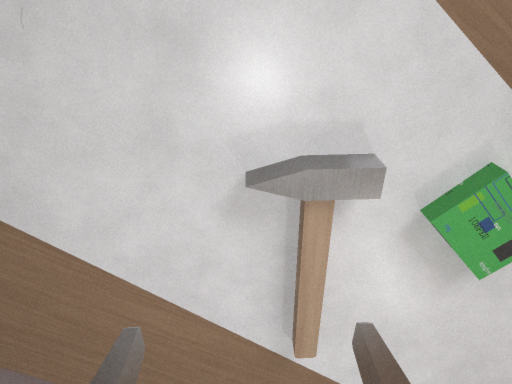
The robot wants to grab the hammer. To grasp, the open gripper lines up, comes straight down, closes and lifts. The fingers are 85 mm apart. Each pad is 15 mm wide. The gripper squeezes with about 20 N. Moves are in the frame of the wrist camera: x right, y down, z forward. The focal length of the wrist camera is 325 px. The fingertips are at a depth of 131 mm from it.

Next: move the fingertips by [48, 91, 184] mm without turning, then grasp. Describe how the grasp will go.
It swings in the fingers, since they grip too far from its center of mass.
